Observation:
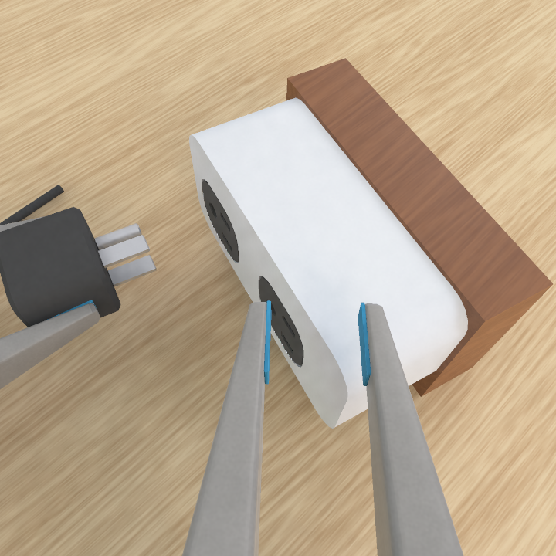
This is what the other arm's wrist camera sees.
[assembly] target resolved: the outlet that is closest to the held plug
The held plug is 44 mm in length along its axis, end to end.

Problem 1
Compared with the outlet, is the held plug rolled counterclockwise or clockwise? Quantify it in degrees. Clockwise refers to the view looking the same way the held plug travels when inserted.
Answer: Clockwise, 1°

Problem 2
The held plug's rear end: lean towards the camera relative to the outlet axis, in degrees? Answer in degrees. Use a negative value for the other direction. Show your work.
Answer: If it were straight, the held plug would be seen about 86° from end-on
It's seen about 88° from end-on
Its rear end leans 88 - 86 = 2° farther from the camera, so its tip points closer to the camera
=> -2
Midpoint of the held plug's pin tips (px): (145, 241)
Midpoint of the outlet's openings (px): (220, 221)
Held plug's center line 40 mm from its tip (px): (29, 284)
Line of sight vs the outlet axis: 78°
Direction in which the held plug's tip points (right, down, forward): [0.90, -0.37, 0.24]
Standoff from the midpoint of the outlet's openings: 26.7 mm
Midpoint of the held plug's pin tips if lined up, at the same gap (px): (150, 250)
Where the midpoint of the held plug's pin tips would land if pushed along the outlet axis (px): (214, 213)
